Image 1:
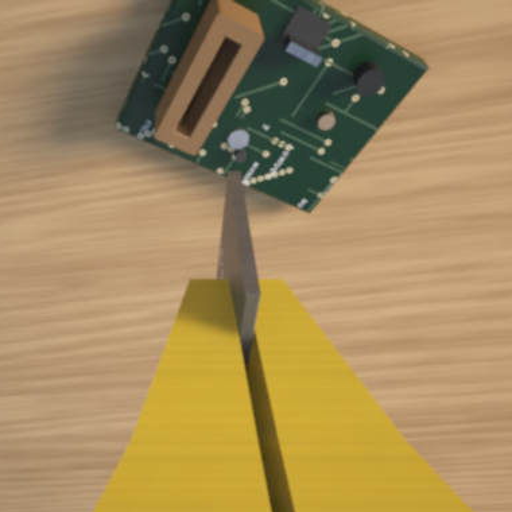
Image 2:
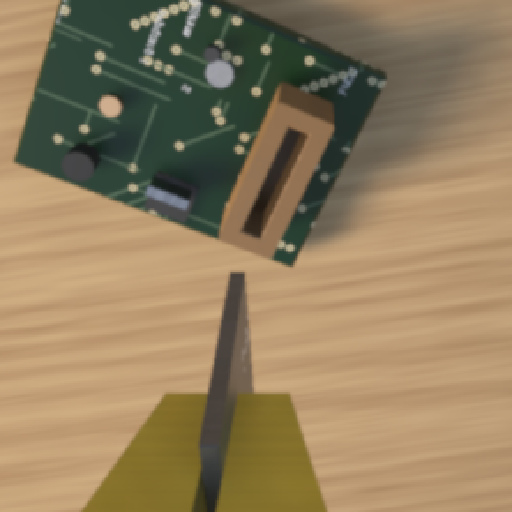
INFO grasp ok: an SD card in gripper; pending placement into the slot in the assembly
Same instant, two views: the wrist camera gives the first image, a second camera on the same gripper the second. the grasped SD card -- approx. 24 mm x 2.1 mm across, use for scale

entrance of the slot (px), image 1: (205, 90)
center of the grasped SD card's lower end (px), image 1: (227, 228)
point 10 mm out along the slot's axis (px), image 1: (207, 109)
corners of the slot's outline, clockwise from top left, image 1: (225, 37), (241, 45), (189, 138), (174, 131)
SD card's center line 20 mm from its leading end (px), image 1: (236, 301)
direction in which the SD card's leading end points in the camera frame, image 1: [0.03, -0.70, 0.71]
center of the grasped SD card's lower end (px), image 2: (243, 340)
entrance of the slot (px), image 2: (274, 184)
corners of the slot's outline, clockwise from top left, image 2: (289, 126), (309, 135), (260, 238), (241, 231)
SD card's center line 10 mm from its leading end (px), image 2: (236, 387)
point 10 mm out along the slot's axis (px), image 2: (271, 206)
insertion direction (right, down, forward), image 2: [-0.02, -0.45, 0.89]
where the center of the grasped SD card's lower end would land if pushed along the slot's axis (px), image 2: (266, 182)
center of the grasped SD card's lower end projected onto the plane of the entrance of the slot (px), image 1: (212, 93)
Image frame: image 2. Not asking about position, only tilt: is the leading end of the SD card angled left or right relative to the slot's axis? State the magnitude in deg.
0.4° left
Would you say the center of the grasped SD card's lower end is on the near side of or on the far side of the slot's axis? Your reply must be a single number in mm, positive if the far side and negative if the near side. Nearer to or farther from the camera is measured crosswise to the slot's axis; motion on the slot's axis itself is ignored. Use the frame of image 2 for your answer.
-0.4
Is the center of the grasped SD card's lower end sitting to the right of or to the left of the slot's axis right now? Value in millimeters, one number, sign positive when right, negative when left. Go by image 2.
-1.8
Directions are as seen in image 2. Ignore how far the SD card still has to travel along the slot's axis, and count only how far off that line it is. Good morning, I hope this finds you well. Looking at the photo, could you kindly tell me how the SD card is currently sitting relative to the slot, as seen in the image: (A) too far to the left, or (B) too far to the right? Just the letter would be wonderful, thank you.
A
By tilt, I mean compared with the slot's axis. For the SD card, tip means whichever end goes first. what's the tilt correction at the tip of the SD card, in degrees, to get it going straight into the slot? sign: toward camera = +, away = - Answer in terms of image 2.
-1.9°
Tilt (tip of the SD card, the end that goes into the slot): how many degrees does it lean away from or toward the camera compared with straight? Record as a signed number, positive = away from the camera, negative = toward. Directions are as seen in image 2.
-1.9°
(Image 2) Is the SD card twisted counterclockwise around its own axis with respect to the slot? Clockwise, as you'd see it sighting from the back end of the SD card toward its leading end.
yes
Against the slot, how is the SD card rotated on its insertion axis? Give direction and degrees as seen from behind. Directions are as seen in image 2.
Anticlockwise 25.0°
